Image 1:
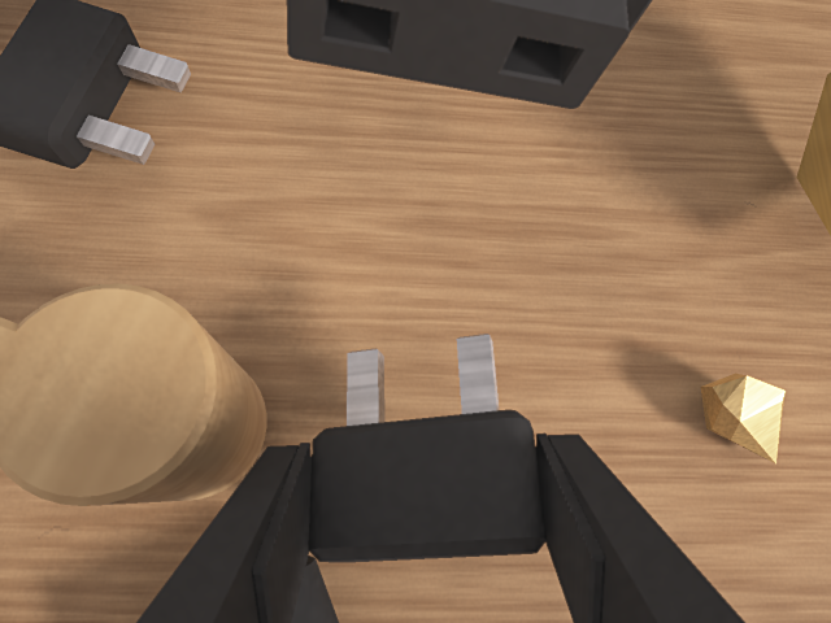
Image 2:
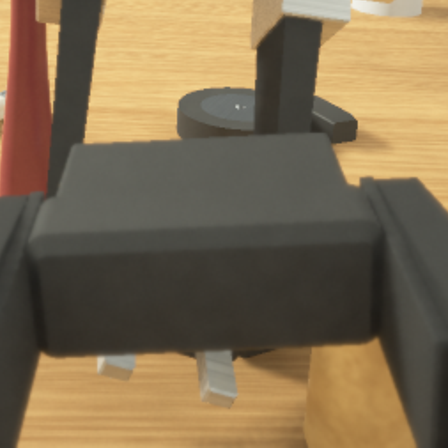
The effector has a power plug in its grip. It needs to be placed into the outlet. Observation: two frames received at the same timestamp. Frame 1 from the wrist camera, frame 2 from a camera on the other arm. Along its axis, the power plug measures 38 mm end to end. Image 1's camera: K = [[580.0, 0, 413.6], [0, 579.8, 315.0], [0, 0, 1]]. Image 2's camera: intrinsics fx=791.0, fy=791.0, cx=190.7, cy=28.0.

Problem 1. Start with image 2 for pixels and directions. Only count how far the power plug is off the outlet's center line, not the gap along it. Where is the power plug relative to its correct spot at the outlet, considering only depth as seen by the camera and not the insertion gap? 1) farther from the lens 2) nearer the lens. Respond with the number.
1

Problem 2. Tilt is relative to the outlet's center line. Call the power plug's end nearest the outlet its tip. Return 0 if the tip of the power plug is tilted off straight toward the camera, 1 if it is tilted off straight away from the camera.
1

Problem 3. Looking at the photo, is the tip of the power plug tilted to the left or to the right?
To the right.

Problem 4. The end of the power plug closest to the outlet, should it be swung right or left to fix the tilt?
It should be swung left.

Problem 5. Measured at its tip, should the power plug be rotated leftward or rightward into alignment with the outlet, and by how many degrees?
Leftward, 4°

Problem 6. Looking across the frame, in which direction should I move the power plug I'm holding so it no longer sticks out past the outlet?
To the right.

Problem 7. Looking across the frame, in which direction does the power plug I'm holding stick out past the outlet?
To the left.
